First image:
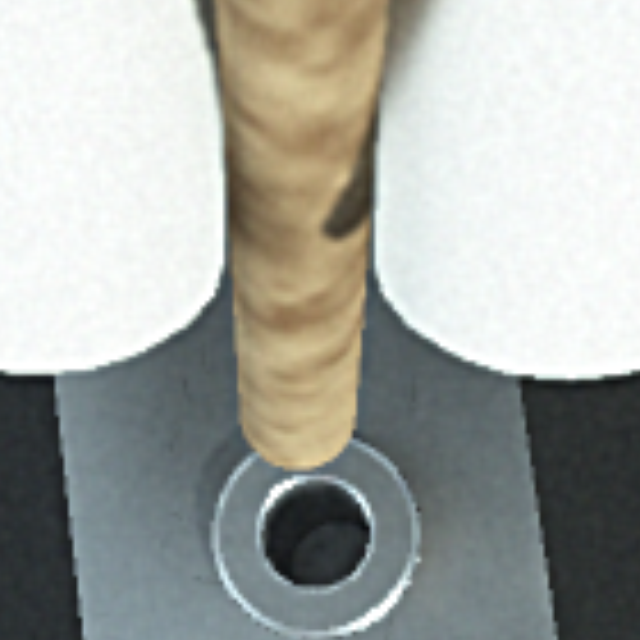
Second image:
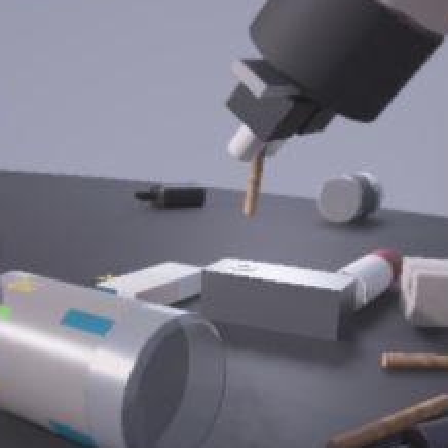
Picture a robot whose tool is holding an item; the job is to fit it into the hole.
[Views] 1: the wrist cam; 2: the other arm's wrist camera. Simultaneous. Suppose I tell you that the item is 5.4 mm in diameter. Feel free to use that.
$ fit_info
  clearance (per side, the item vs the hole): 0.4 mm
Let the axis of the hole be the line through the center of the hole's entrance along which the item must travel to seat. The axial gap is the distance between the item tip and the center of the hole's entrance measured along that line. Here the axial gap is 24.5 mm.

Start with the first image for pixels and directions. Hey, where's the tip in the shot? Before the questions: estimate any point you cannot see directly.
(297, 419)
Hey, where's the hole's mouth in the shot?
(315, 533)
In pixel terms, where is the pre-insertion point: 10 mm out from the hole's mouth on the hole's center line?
(301, 511)
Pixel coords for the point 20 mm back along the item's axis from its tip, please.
(299, 259)
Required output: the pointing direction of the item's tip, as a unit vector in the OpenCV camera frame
[0.00, 0.33, 0.94]
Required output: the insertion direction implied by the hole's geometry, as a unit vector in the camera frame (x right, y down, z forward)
[0.08, 0.17, 0.98]
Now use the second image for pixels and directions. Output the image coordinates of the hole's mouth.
(243, 265)
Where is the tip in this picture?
(249, 214)
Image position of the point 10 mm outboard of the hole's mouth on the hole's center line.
(244, 244)
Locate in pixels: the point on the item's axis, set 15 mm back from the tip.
(254, 182)
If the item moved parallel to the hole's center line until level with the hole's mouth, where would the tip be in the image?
(247, 267)
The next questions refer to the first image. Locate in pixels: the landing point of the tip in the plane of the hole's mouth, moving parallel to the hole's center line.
(332, 488)
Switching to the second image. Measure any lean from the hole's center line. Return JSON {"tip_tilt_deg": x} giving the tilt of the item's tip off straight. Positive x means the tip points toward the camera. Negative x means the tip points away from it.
{"tip_tilt_deg": -9}
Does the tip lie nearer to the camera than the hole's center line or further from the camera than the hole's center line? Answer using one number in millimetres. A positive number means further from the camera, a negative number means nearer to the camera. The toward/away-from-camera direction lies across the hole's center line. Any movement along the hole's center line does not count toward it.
-2.1
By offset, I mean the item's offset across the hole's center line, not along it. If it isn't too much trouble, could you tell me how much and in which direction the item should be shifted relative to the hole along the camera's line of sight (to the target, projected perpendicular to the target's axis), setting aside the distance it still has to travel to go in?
2.1 mm away from the camera
